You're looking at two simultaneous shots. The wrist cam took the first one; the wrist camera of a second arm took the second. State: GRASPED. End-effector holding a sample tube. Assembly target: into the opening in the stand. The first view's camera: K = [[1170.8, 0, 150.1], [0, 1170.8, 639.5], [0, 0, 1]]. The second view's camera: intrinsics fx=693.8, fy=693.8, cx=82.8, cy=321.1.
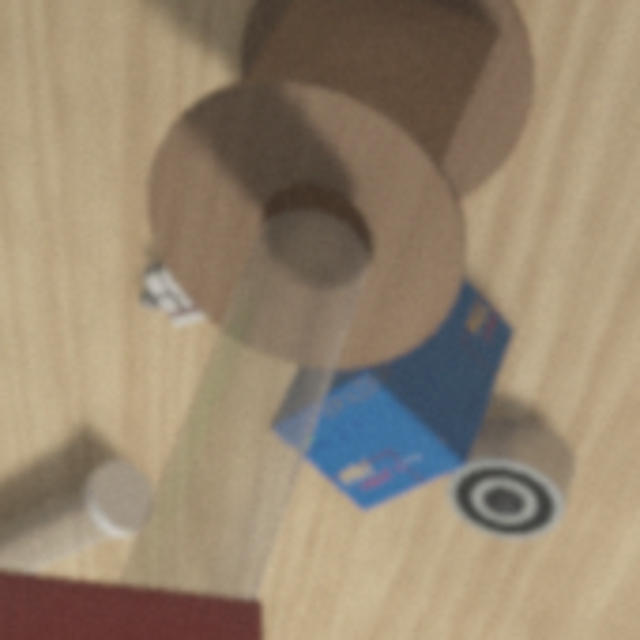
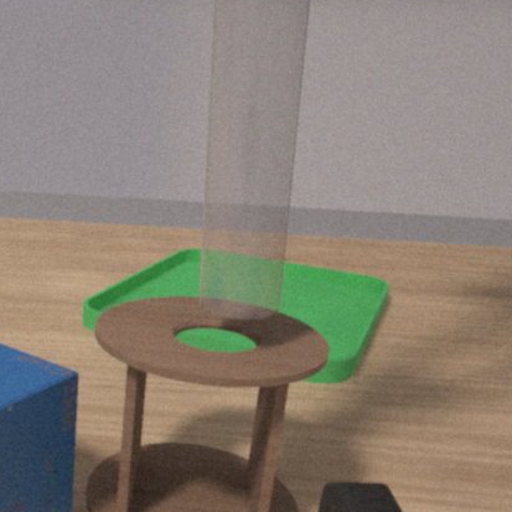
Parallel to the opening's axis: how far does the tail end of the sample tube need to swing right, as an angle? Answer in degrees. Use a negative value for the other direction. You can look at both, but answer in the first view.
-5
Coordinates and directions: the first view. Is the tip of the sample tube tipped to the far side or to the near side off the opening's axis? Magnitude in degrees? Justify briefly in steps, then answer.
If it were straight, the sample tube would be seen about 42° from end-on
It's seen about 44° from end-on
Its tail end leans 44 - 42 = 2° to the far side, so its tip points to the near side
Final answer: 2 degrees to the near side
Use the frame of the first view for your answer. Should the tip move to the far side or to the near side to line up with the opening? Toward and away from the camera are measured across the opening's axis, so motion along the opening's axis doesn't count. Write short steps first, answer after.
The first view: tip at (312, 252), opening at (313, 238)
The second view: tip at (239, 306), opening at (216, 335)
Let g be the gap along the axis, d the offset away from the first view's camera, and s the offset to the right in the first view
s ≈ 1.2 mm
In the first view it looks 2.5 mm out along the axis: 0.66 g + 0.75 d = 2.5
In the second view it looks 9.0 mm out along the axis: 0.94 g + 0.03 d - 0.34 s = 9.0
Solving: g = 10.2 mm, d = -5.6 mm
Final answer: far side
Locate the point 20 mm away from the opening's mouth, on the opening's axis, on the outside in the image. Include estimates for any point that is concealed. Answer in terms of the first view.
(280, 301)
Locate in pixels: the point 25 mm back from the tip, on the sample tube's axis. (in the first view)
(278, 345)
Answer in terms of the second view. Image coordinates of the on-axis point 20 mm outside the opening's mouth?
(224, 269)
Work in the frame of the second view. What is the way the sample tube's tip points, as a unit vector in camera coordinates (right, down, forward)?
[0.02, 0.91, 0.40]
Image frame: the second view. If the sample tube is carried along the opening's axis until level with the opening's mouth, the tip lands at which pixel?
(234, 339)
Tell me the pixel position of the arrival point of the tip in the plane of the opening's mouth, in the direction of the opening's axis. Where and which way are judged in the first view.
(328, 221)
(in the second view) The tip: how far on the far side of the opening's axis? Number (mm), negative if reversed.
-1.7
